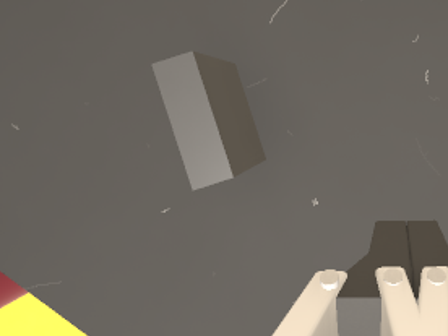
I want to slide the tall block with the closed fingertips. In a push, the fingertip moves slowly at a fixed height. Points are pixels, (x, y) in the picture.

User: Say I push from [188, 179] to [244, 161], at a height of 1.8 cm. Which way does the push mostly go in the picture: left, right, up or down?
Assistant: right

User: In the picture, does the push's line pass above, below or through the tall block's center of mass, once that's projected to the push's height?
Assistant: Below it

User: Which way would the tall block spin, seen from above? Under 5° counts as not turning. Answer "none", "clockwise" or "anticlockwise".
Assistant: anticlockwise
